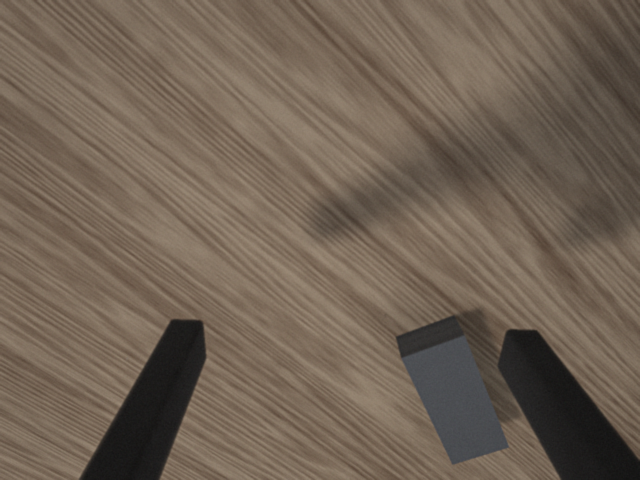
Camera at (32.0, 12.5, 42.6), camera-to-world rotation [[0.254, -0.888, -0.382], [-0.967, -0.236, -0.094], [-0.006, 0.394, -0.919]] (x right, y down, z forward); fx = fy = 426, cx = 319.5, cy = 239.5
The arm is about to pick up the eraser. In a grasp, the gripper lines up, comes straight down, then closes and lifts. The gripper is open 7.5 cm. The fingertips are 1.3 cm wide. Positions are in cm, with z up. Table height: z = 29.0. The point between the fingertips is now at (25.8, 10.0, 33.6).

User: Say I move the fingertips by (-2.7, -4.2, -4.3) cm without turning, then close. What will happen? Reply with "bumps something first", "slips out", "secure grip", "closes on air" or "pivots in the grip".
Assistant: secure grip

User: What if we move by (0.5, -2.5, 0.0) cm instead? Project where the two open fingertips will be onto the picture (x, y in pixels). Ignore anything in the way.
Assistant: (307, 345) and (598, 353)

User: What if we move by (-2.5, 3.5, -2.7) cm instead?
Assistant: (109, 328) and (338, 335)

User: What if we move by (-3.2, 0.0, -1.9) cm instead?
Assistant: (206, 381) and (436, 387)
